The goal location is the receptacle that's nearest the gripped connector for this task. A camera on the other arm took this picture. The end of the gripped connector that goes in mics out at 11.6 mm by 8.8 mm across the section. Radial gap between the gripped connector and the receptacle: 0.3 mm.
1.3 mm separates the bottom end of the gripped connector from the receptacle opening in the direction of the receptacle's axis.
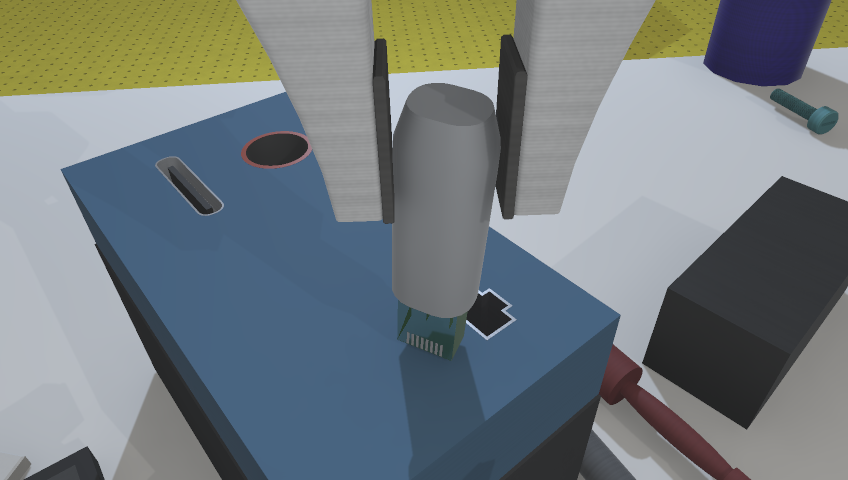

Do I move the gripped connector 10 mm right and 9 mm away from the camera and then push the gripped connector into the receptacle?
No. Tilt the gripped connector's rear end 4 degrees left and 4 degrees away from the camera, pivoting on its leading end. Twist it 26 degrees clockwise, as seen from its rear end. Then make that move, and push it straight in.
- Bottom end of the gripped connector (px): [430, 338]
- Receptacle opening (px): [479, 311]
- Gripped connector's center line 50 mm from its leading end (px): [448, 125]
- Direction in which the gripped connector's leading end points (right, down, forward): [-0.04, 0.72, 0.70]
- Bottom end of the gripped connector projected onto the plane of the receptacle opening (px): [430, 342]
